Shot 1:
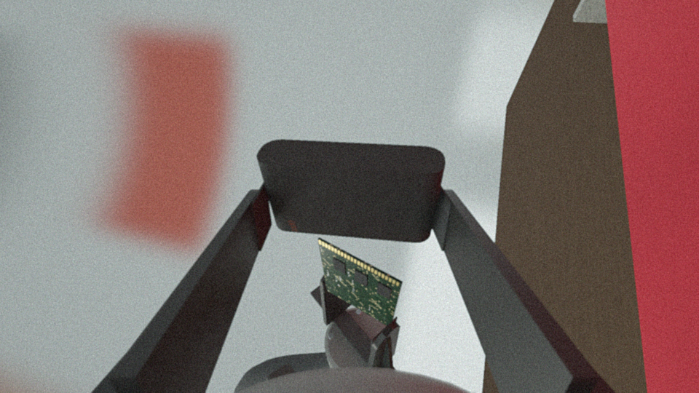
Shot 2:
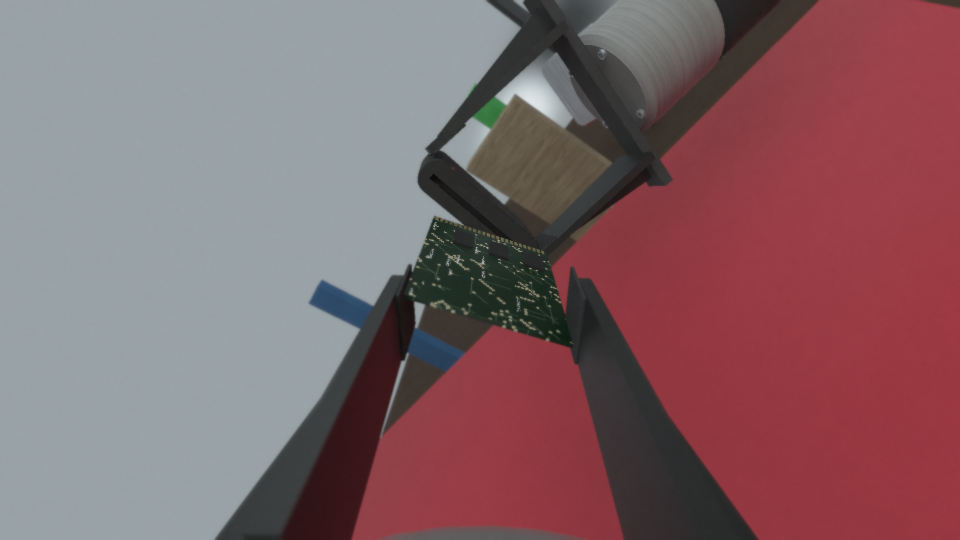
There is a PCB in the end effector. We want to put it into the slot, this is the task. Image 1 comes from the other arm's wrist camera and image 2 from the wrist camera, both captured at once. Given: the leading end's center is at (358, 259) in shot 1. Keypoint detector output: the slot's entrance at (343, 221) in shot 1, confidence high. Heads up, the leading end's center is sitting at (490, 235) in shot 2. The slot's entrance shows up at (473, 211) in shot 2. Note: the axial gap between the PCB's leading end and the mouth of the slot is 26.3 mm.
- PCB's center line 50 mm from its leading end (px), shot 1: (358, 297)
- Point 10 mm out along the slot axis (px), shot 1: (344, 236)
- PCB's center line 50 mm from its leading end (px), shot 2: (490, 293)
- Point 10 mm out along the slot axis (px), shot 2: (475, 217)
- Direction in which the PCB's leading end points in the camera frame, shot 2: [0.02, -0.43, 0.90]
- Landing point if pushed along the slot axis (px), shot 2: (484, 219)
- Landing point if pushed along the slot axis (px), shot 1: (356, 223)
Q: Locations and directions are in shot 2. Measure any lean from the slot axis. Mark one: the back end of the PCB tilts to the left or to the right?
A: left
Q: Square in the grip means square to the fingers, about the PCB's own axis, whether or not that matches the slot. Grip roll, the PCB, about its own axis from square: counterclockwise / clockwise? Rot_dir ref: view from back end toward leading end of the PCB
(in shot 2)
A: Clockwise
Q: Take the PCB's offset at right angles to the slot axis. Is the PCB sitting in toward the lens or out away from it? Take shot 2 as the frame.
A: out
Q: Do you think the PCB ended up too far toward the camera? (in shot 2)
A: No
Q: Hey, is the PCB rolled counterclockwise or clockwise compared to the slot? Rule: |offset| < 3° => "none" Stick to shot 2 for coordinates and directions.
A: Counterclockwise
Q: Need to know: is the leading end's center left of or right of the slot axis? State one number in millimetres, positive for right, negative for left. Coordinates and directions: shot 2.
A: 3.6
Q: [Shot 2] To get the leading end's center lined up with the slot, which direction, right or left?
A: Left
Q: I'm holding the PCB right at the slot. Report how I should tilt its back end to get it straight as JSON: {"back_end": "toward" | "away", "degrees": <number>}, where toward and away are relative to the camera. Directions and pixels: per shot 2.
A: {"back_end": "toward", "degrees": 1.8}
